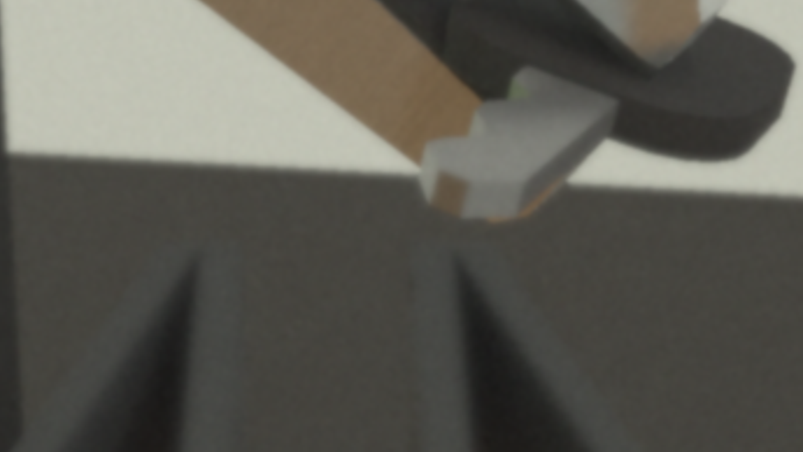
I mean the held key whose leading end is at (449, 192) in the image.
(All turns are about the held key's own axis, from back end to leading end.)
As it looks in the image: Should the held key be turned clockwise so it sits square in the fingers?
Yes
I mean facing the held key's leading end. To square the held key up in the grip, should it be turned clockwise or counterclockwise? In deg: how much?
Clockwise, 24.3°
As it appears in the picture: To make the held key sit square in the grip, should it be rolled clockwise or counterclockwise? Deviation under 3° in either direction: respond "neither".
Clockwise
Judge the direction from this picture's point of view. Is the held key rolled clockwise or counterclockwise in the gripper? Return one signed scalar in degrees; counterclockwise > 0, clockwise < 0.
24.3
